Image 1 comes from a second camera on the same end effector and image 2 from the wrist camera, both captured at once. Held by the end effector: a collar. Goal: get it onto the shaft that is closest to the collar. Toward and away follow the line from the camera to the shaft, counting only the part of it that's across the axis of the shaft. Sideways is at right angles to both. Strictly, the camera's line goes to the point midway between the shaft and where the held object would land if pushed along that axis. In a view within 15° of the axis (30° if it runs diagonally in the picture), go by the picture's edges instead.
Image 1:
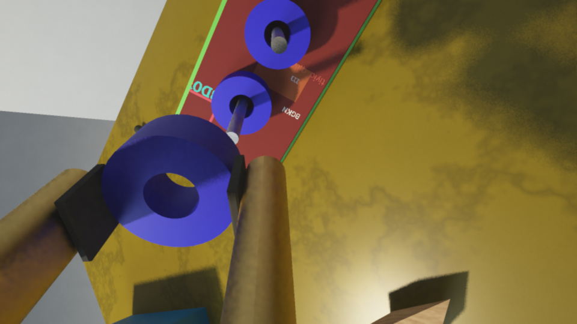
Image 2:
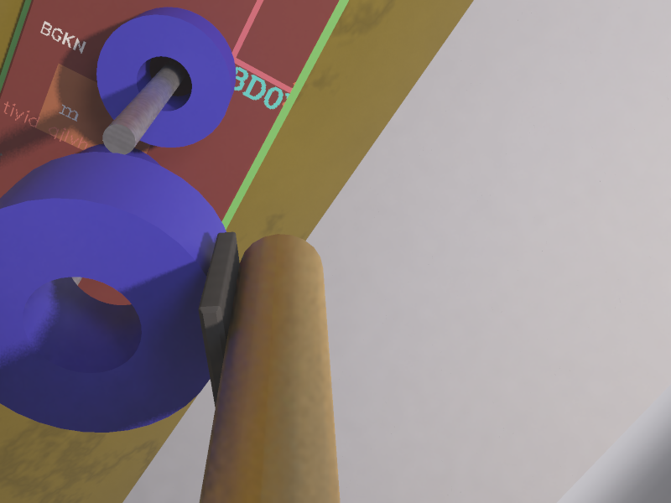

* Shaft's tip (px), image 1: (231, 138)
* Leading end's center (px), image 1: (187, 167)
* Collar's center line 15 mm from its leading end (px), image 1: (173, 193)
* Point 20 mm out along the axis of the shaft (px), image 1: (224, 158)
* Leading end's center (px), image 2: (116, 263)
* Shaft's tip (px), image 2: (119, 139)
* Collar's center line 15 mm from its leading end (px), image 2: (86, 319)
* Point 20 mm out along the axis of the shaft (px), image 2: (90, 175)
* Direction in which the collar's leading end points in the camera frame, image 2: [-0.05, -0.46, 0.89]
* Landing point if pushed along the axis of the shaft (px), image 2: (165, 171)
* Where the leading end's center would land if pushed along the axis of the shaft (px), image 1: (210, 124)

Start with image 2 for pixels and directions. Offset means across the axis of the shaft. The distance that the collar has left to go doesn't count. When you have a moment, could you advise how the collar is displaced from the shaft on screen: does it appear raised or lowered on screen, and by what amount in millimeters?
Lowered, 6.8 mm

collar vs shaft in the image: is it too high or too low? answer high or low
low
